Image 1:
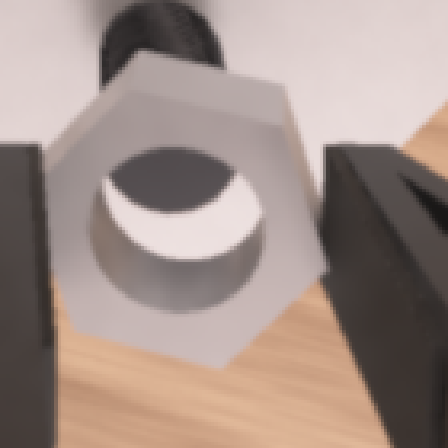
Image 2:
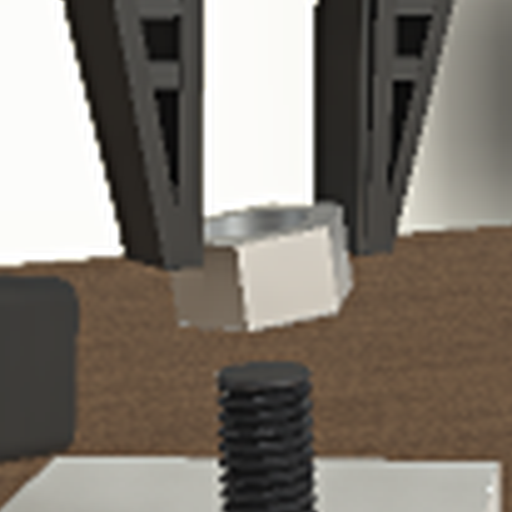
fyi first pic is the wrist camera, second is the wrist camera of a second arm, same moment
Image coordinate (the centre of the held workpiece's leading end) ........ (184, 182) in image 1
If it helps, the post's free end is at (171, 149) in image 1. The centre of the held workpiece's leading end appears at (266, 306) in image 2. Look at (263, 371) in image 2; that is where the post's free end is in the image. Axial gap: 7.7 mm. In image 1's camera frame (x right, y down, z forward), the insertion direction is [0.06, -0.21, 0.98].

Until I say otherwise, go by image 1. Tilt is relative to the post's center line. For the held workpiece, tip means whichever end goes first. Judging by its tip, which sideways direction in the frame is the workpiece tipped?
Right
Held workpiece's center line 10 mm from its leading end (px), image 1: (176, 229)
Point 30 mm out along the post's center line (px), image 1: (189, 299)
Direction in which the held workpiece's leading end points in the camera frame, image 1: [0.17, -0.21, 0.96]
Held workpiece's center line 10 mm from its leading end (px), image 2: (255, 224)
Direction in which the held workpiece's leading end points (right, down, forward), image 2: [0.13, 0.96, 0.23]
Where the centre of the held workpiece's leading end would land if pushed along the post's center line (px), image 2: (268, 370)
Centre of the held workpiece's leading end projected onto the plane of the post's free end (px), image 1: (180, 149)
